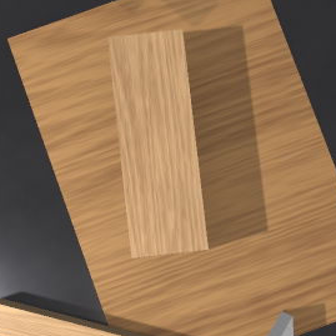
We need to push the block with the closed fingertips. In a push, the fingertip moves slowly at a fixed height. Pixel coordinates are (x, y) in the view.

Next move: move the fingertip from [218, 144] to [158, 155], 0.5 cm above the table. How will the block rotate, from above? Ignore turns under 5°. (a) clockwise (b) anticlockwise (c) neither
c
